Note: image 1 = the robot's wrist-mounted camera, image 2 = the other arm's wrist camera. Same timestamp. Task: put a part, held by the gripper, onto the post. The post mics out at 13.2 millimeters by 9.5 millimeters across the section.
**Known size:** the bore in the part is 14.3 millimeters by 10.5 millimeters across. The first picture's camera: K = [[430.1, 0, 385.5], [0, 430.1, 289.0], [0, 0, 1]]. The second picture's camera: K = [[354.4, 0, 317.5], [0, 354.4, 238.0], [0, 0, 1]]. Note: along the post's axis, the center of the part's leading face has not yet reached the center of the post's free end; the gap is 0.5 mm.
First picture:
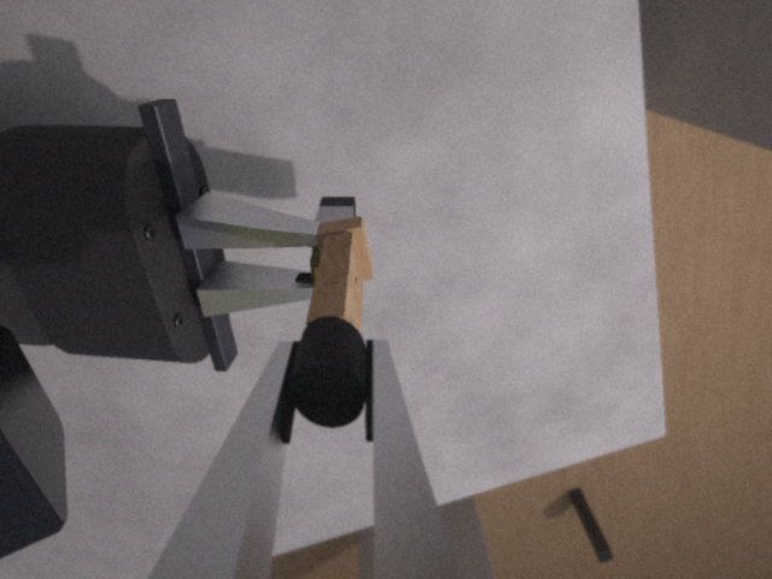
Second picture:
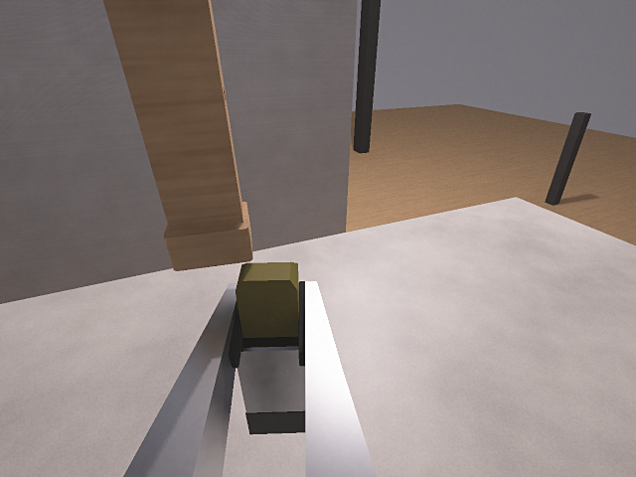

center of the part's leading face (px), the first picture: (346,245)
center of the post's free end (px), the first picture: (325,280)
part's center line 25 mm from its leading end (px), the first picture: (341,285)
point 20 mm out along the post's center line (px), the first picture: (317,315)
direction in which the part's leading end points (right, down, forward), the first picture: [-0.03, -0.51, 0.86]
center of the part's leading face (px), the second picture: (215,250)
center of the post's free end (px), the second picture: (267,271)
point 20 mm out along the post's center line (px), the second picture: (259,189)
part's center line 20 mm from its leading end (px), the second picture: (198,171)
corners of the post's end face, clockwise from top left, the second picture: (246,263), (290,262), (289,279), (242,281)
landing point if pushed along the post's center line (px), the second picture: (215,252)
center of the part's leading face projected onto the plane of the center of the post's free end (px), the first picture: (346,244)
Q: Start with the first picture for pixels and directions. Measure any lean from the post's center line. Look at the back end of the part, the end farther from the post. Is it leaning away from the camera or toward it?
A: Toward it
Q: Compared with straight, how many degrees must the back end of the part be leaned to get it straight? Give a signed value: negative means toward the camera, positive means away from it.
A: +1.7°
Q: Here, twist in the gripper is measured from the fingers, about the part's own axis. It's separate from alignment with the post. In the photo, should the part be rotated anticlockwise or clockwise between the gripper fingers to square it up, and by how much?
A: It should be rotated 9.4° clockwise between the fingers.
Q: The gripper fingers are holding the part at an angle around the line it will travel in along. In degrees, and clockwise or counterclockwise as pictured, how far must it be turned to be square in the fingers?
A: 9.4 degrees, clockwise
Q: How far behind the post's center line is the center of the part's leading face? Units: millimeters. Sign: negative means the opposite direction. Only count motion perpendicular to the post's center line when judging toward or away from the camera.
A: -14.5
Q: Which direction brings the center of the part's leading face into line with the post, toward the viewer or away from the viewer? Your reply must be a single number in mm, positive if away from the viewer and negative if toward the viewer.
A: +14.5
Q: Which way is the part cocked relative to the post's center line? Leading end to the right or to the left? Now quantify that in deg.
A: 1.2° left
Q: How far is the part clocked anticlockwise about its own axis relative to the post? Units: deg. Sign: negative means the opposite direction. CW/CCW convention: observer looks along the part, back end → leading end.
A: +9.4
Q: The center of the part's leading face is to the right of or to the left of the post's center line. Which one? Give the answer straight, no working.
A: right
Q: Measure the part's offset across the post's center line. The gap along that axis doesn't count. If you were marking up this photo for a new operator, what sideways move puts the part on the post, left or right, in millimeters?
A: Left, 4.4 mm
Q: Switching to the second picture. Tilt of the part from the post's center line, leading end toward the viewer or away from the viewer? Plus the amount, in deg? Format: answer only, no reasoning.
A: 1.8° toward
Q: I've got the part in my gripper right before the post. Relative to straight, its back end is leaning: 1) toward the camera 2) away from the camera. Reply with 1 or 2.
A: 2
